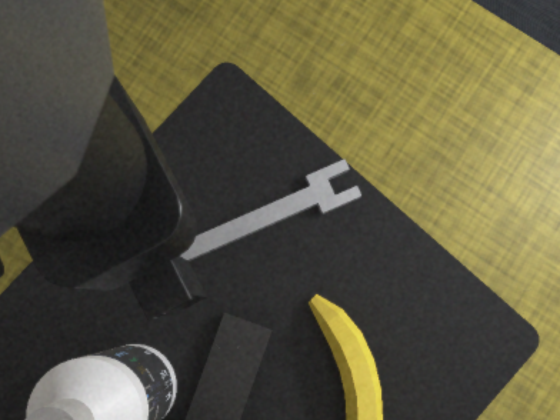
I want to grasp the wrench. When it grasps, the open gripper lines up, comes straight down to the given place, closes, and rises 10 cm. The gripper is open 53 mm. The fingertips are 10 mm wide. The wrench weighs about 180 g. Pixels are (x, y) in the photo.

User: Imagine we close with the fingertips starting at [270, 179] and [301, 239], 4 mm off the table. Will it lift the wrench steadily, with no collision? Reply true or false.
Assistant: true
